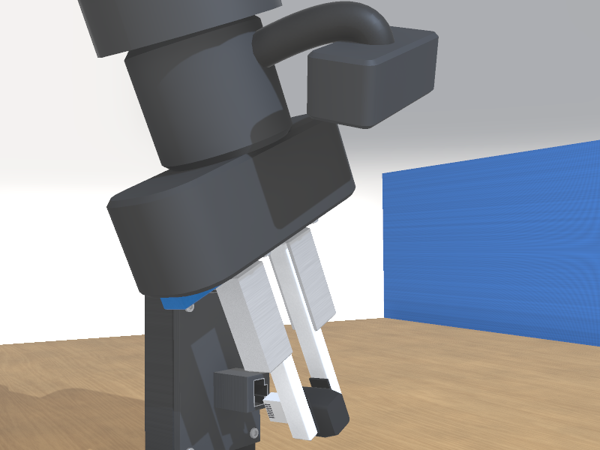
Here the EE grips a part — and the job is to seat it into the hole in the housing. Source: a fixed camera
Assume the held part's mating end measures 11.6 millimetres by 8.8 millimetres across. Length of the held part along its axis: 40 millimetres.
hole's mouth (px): (259, 392)
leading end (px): (270, 406)
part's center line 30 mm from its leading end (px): (320, 412)
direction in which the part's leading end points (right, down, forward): [-0.78, 0.07, 0.62]
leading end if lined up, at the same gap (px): (269, 393)
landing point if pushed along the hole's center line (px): (259, 404)

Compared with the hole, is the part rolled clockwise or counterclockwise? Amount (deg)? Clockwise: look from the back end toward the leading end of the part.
counterclockwise, 23°

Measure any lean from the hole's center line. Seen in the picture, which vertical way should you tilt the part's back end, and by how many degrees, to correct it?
Down, 2°

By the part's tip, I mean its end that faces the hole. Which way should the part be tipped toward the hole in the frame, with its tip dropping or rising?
rising

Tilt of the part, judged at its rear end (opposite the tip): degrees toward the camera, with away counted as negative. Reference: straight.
2°

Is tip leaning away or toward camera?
away

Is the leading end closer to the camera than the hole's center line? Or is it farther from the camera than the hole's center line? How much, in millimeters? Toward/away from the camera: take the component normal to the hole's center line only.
farther, 2.0 mm

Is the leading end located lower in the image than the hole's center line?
yes

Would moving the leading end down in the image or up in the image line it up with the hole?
up
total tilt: 3°
